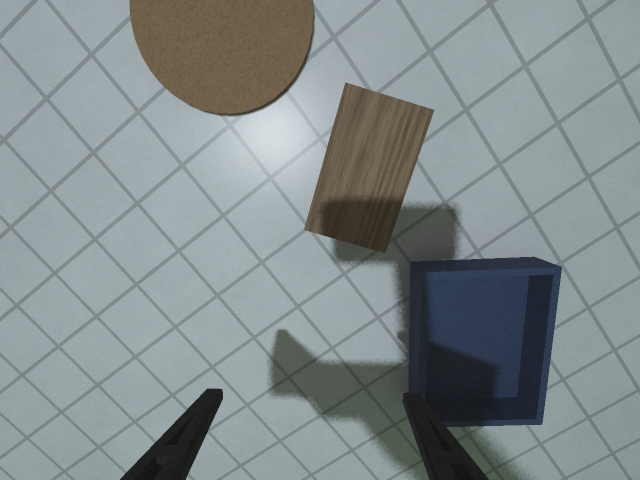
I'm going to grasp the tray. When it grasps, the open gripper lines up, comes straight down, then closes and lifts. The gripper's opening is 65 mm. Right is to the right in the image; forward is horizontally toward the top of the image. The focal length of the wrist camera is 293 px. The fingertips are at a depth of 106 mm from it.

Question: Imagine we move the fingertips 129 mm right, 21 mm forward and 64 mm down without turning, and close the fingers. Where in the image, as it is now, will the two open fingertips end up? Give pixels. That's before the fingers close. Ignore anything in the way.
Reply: (491, 280) and (609, 282)

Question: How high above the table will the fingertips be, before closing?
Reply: 13 mm

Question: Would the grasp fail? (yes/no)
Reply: no

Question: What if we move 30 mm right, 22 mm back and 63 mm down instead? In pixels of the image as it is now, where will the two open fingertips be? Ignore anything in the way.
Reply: (312, 349) and (424, 351)
